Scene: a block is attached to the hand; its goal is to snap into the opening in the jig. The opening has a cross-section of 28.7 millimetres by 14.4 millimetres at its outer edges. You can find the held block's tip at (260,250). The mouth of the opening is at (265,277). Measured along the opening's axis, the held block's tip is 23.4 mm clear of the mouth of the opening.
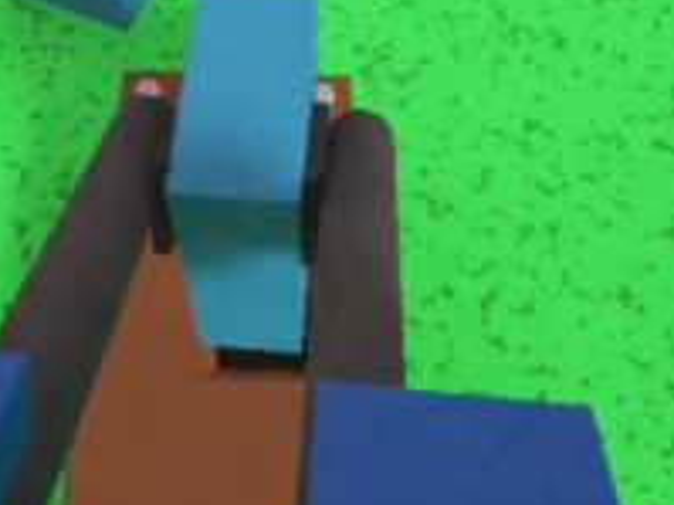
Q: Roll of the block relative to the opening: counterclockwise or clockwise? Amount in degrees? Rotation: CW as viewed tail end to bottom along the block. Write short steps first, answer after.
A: Across its bottom, its midline runs from (213,246) to (308,254)
Matched to the opening, that would run from (213,248) to (308,251)
So it's rolled about 3° clockwise
So: Clockwise, 3 deg

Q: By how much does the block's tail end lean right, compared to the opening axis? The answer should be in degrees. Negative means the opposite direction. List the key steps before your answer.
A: Bottom at (260,250)
30 mm back along its center line: (253,157)
If it were straight, that would be at (254,148)
The difference has a component of 1.5 px left
At about 8.25 px/mm, that's 1.5 / 8.25 = 0.2 mm
Its tail end leans asin(0.2 / 30) = 0° that way
So: 0

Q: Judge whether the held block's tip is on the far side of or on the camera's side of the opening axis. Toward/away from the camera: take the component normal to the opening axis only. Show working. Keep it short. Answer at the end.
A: Bottom at (260,250), opening at (265,277)
Gap along the axis ≈ 23.4 mm
Pushed straight in, it lands at (264,311)
Its miss has a component of 33.8 px towards the camera
Scale that way ≈ 6.06 px/mm
Offset = 33.8 / 6.06 = 5.6 mm
So: Camera's side

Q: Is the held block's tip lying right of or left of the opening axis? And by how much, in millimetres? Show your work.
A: Bottom at (260,250), opening at (265,277)
Gap along the axis ≈ 23.4 mm
Pushed straight in, it lands at (264,311)
Its miss has a component of 2.8 px left
Scale that way ≈ 6.23 px/mm
Offset = 2.8 / 6.23 = 0.4 mm
So: Left, 0.4 mm

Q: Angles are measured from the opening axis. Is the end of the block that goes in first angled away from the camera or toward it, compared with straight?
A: away

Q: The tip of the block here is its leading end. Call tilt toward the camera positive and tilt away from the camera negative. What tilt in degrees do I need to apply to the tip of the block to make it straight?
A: +2°

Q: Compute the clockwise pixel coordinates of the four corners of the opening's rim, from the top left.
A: (226,194), (311,196), (308,368), (215,365)

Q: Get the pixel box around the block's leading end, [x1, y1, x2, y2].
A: [201, 157, 315, 353]

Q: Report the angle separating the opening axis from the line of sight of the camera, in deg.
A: 22 deg

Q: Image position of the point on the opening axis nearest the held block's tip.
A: (261,213)
